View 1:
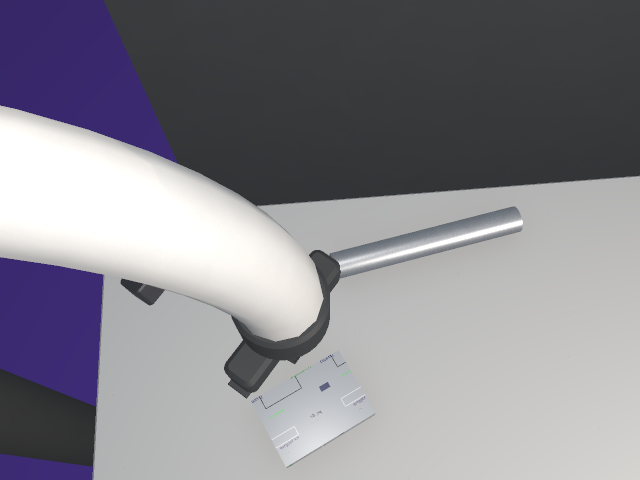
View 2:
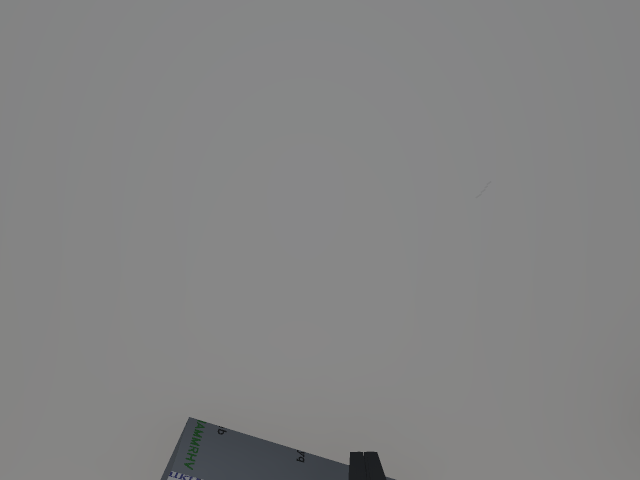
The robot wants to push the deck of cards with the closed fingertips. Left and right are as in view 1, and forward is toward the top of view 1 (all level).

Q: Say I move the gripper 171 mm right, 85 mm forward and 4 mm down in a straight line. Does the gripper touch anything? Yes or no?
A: No
